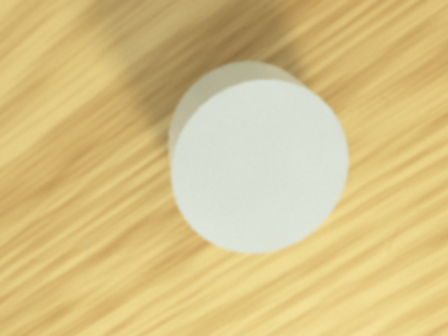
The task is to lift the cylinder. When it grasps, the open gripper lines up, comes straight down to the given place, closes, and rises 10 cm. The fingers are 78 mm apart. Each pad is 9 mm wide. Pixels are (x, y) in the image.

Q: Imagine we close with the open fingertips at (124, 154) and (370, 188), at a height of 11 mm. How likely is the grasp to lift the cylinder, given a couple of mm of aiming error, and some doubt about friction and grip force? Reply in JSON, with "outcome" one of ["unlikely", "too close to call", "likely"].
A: {"outcome": "likely"}
